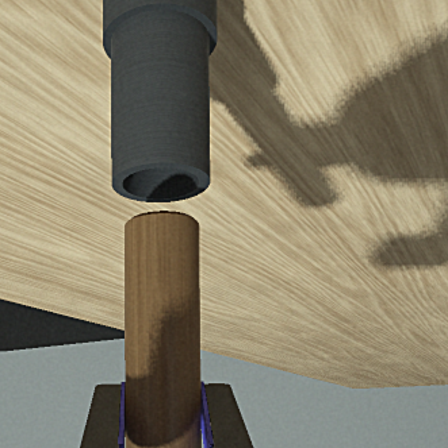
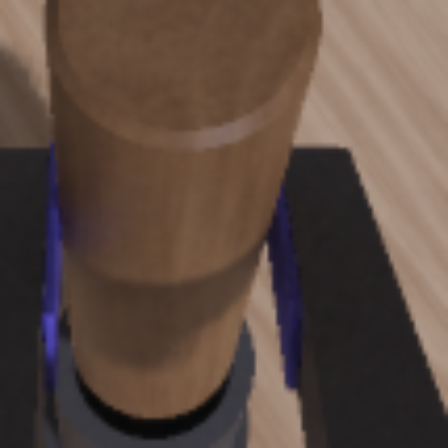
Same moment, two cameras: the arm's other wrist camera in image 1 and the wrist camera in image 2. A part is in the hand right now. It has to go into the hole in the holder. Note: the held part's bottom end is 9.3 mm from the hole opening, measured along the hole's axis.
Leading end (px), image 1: [161, 222]
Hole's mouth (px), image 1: [160, 184]
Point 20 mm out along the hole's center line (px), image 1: [161, 267]
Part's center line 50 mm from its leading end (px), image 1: [163, 433]
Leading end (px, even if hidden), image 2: [152, 339]
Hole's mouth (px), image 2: [152, 360]
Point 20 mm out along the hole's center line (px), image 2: [157, 314]
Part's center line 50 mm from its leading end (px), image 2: [166, 187]
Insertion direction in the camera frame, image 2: [0.03, 0.31, 0.95]
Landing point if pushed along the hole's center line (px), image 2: [151, 359]
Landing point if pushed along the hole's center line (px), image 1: [161, 184]
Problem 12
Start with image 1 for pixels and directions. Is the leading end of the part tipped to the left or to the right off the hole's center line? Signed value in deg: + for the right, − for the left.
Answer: 0
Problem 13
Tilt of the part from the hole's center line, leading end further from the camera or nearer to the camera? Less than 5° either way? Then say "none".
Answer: none
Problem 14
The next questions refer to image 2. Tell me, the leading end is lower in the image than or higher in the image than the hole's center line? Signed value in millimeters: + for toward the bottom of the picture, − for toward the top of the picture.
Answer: -0.1
